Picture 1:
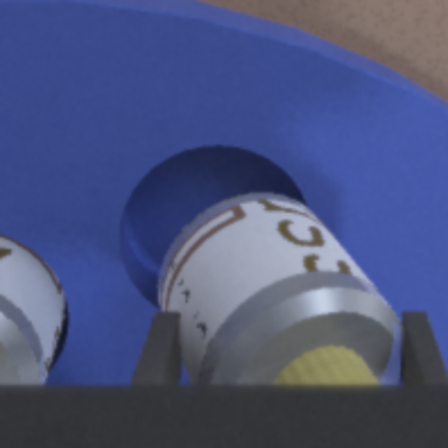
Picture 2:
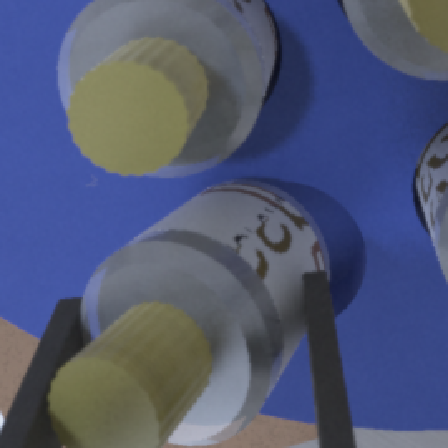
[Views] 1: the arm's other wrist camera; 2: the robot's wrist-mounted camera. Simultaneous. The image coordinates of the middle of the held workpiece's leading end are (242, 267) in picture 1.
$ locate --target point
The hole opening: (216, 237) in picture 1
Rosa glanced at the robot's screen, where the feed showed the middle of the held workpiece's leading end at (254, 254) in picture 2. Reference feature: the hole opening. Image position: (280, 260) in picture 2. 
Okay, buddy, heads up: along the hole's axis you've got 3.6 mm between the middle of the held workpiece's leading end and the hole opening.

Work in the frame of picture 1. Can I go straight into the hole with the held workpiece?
Not yet. Tilt the held workpiece's tail end 15° left and 9° closer to the camera, pivoting on its leading end. Move the held workpiece 3.5 mm left and 3.7 mm closer to the camera. Then push it straight in.
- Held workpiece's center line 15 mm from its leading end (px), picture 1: (277, 325)
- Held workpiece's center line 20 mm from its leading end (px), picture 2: (197, 316)
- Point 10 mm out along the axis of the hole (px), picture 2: (275, 295)
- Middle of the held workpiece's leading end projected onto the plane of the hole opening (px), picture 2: (257, 243)
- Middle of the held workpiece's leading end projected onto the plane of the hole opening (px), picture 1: (240, 257)
